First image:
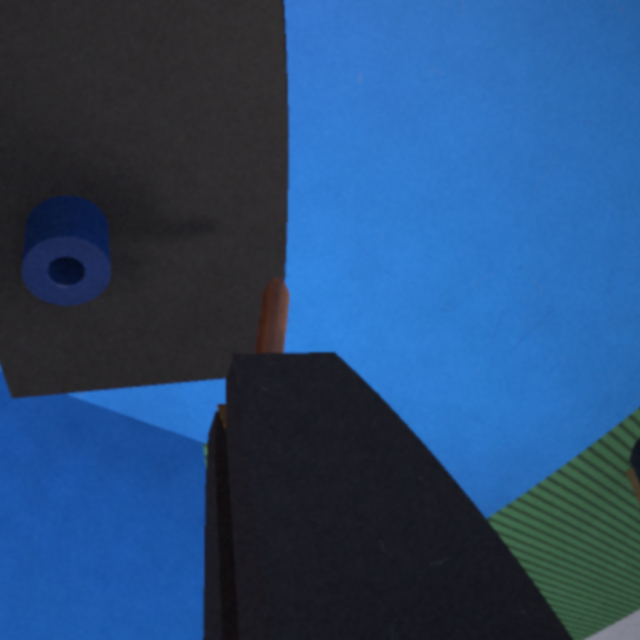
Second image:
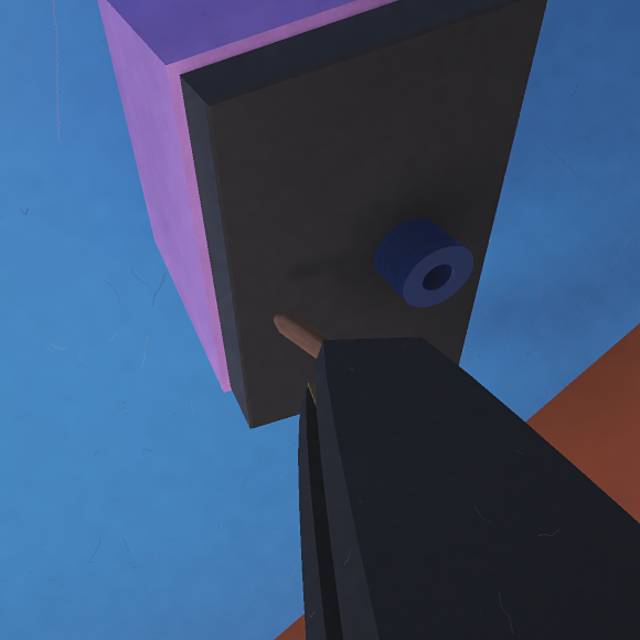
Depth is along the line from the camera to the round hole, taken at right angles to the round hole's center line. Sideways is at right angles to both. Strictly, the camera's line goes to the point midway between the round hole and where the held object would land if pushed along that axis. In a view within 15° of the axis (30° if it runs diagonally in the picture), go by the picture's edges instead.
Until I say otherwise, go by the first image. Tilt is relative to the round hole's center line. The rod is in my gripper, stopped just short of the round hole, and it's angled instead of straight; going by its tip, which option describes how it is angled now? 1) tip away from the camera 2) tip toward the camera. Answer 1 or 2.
2
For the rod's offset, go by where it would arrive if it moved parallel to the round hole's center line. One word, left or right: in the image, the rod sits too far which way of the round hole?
right
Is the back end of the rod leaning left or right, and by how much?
Left, 16°
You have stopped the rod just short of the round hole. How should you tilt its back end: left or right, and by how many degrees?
Right, 16°
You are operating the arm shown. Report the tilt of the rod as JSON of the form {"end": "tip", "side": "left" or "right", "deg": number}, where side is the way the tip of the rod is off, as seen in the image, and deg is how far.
{"end": "tip", "side": "right", "deg": 16}
